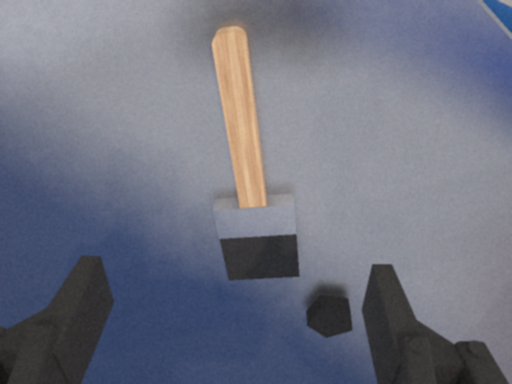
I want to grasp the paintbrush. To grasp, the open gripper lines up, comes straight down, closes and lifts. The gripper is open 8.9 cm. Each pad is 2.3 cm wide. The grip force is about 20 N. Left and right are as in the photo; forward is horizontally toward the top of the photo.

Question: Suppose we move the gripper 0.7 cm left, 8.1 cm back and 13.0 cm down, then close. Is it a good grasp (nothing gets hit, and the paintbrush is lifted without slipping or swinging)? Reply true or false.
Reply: true

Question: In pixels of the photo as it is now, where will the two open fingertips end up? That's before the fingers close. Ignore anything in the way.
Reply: [181, 220] and [306, 223]

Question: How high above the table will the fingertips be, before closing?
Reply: 0.8 cm

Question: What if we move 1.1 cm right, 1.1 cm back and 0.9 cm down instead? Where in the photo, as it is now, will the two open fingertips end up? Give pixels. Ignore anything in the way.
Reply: [151, 282] and [388, 289]

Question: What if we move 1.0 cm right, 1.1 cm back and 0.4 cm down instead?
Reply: [143, 293] and [386, 300]

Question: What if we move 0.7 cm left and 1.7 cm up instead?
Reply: [69, 320] and [354, 329]
